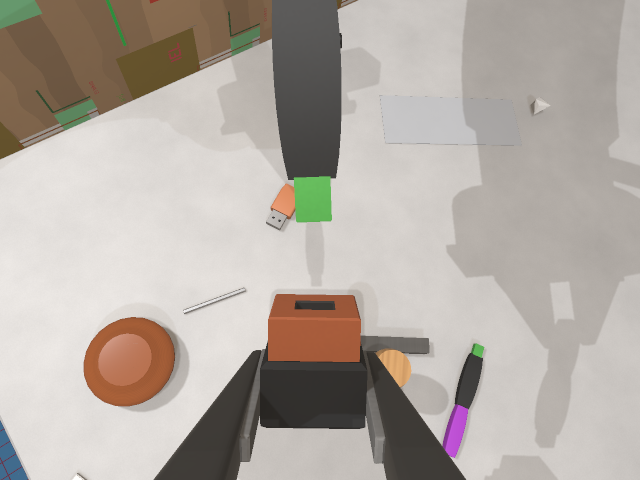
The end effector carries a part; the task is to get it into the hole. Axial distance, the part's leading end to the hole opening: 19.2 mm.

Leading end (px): [314, 220]
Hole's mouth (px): [314, 305]
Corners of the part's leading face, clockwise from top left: [297, 219], [331, 217], [331, 221], [296, 222]
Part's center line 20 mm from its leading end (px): [309, 115]
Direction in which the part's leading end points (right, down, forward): [0.04, 0.98, 0.21]
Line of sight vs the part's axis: 80.5°
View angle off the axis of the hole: 70.9°
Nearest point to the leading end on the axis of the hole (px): [316, 217]
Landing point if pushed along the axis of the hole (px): [312, 312]
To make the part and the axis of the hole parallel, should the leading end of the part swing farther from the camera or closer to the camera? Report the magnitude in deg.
1.4° closer
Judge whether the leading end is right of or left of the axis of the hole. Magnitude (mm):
0.5 mm left
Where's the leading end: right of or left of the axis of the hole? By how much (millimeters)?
0.5 mm left
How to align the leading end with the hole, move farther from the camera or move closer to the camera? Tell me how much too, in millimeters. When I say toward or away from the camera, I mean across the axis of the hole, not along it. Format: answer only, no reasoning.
4.8 mm farther
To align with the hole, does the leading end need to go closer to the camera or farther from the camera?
Farther
